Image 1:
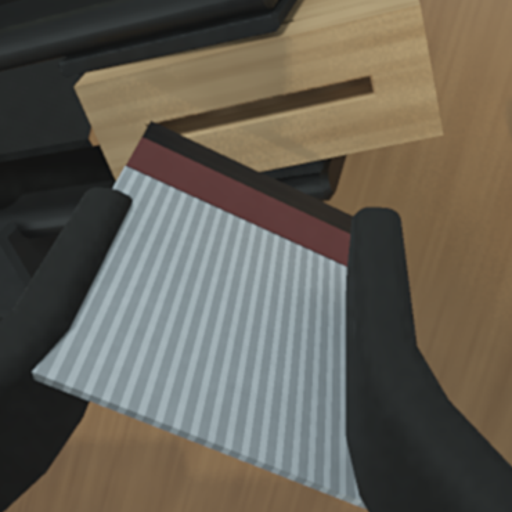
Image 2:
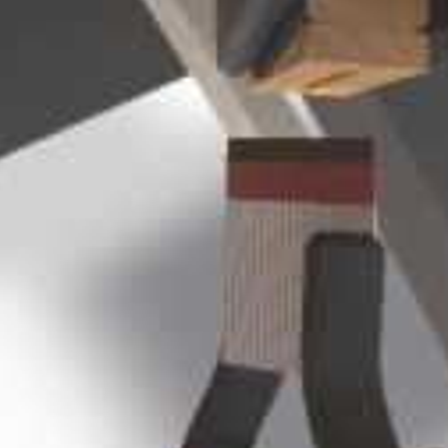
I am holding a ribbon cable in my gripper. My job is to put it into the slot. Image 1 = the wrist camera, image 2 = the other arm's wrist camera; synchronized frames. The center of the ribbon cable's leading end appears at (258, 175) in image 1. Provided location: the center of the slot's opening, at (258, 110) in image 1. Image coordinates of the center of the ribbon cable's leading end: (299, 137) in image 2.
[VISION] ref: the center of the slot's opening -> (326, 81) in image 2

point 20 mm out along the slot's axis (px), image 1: (236, 196)
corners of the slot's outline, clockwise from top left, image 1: (147, 125), (370, 76), (374, 95), (154, 142)
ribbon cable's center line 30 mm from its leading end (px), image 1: (215, 371)
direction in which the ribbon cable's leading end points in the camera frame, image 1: [0.07, -0.50, 0.86]
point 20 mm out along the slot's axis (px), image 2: (323, 210)
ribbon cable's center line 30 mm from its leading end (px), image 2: (293, 333)
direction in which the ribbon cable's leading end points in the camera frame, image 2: [0.01, -0.97, -0.25]
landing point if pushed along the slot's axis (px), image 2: (300, 79)
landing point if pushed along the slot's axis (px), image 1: (265, 139)
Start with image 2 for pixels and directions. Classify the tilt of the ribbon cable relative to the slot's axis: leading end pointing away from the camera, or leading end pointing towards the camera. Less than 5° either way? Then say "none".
none
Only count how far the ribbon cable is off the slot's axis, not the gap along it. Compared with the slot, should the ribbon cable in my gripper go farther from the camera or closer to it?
It should go farther from the camera.
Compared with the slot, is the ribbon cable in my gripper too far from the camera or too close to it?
It's too close to the camera.
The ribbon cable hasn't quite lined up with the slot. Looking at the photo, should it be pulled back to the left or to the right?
It should be pulled back to the right.
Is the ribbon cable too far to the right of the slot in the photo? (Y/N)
N
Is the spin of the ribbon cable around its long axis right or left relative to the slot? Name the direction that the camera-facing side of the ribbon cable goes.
right
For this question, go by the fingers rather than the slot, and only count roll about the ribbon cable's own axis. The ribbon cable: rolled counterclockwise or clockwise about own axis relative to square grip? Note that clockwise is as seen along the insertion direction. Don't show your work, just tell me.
clockwise
